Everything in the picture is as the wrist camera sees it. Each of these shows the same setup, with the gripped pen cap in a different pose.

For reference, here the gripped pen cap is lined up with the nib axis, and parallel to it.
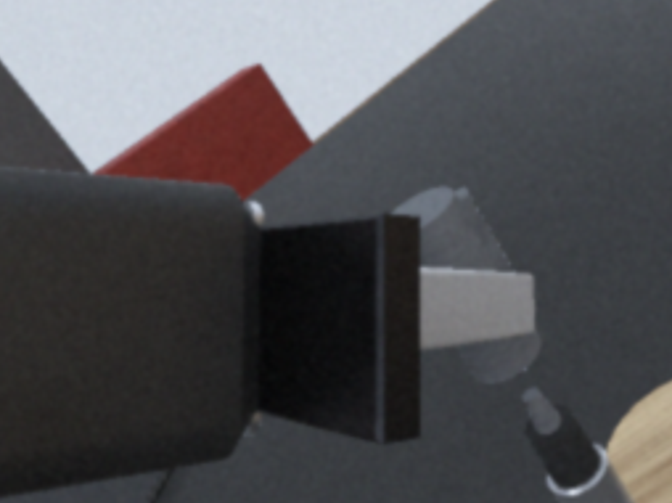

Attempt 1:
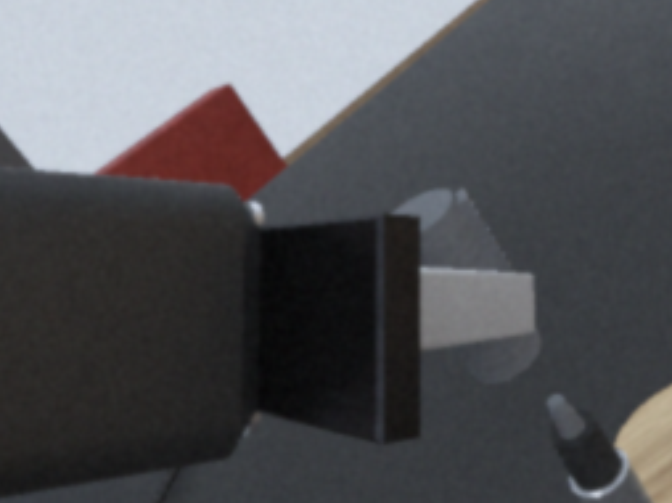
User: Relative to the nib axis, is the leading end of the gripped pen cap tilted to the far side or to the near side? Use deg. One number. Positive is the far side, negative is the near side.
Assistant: 2
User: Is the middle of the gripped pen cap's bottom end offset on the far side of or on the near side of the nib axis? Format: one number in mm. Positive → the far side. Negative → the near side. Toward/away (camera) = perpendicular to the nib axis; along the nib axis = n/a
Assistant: -3.0
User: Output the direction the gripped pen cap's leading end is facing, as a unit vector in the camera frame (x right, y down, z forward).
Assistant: [0.49, 0.77, 0.40]

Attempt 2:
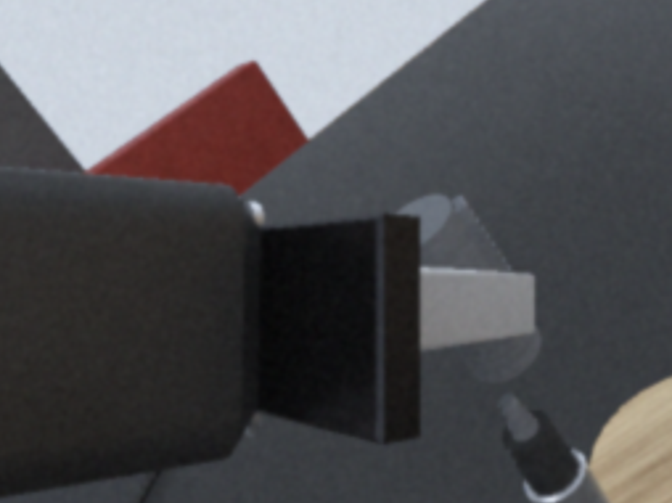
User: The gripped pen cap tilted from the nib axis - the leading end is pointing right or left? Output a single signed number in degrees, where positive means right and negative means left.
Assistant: 3
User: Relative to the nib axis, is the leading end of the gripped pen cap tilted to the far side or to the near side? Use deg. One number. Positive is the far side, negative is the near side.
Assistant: 6
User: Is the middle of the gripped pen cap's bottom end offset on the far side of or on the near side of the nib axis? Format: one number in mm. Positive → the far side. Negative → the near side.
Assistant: 3.8
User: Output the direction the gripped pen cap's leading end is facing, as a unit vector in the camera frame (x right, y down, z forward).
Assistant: [0.51, 0.72, 0.47]

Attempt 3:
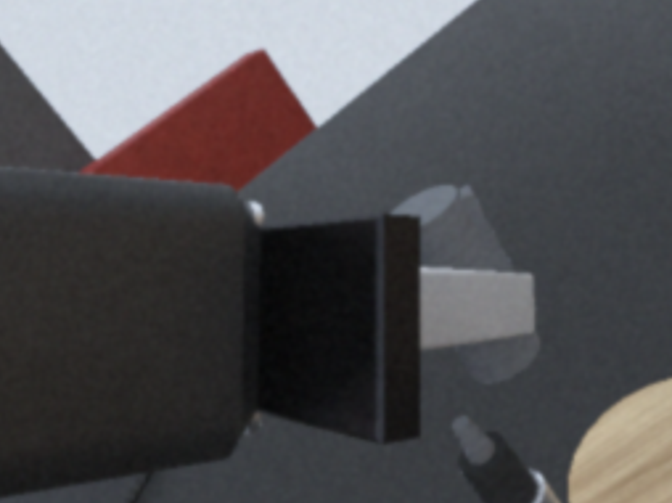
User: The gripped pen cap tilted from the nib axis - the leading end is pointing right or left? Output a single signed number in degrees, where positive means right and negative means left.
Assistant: -3
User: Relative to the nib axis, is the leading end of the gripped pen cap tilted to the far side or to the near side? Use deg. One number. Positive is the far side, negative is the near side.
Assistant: -1
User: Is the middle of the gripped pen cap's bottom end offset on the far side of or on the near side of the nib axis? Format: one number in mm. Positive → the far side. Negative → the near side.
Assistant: 4.6
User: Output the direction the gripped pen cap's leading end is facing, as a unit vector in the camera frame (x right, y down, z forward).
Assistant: [0.46, 0.81, 0.36]

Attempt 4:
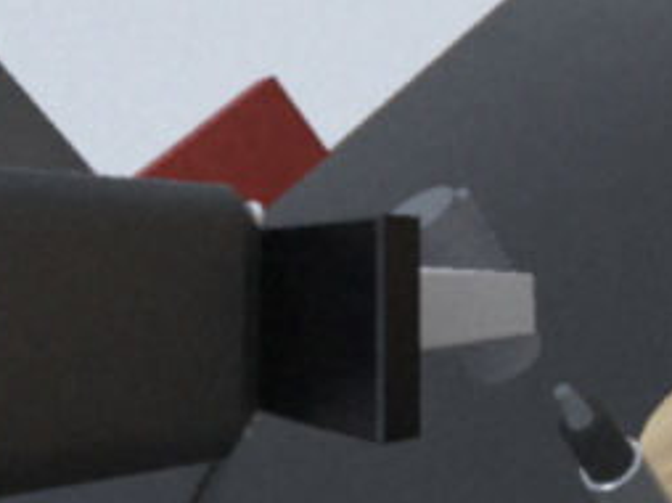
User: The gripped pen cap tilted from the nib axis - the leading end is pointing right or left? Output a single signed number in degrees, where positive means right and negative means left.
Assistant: -3
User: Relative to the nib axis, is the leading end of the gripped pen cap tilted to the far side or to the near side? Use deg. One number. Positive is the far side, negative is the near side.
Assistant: 1
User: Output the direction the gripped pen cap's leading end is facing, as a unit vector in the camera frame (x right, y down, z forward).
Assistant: [0.49, 0.79, 0.37]

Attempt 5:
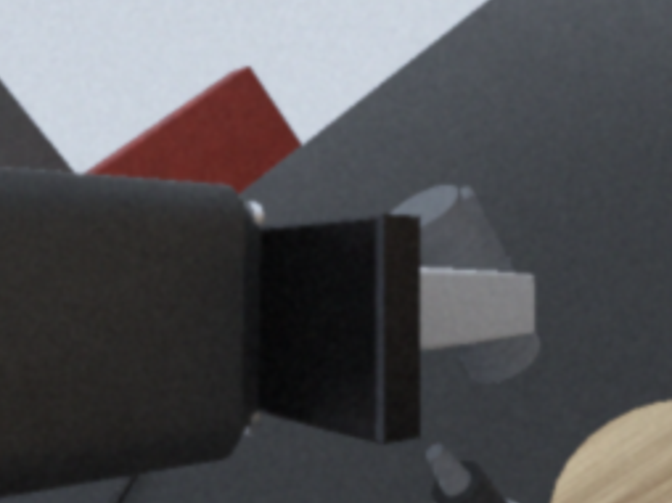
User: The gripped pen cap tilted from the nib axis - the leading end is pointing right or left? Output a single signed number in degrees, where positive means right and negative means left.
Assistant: -2
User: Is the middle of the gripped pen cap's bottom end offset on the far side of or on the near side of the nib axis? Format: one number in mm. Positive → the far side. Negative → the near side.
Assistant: 11.6
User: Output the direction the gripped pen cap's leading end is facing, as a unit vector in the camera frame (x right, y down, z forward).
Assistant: [0.46, 0.81, 0.37]
